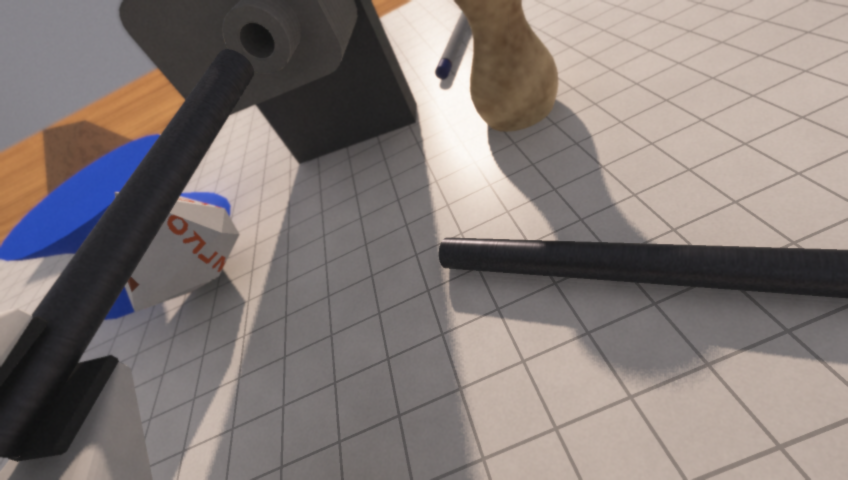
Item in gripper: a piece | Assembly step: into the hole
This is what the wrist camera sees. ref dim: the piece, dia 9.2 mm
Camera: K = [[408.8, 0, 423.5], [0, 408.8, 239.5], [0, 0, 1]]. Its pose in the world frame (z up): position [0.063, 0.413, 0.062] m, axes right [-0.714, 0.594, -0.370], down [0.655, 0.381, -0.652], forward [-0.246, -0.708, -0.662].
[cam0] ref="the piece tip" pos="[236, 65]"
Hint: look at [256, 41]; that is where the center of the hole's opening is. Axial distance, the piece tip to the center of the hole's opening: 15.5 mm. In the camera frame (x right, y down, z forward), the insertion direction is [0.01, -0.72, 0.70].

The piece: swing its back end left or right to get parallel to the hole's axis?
right
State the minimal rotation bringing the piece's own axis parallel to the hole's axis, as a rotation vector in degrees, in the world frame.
[6, -5, 13]
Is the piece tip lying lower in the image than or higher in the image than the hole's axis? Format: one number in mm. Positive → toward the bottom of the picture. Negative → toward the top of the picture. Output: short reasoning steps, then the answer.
Tip at [236, 65], hole at [256, 41]
Gap along the axis ≈ 15.5 mm
Pushed straight in, it lands at [254, 42]
Its miss has a component of 1.2 px toward the bottom of the picture
Scale that way ≈ 3.83 px/mm
Offset = 1.2 / 3.83 = 0.3 mm
So: 0.3
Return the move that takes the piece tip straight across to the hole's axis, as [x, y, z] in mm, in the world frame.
[-0.6, 0.5, 0.0]
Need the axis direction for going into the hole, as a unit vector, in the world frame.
[-0.65, -0.76, 0.00]
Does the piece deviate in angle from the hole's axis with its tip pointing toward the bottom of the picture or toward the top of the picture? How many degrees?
13 degrees up
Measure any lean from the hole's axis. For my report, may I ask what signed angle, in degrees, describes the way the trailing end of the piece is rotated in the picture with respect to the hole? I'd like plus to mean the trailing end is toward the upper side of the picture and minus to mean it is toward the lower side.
-13°
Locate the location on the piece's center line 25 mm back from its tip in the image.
[190, 134]
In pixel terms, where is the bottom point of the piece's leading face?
[243, 80]
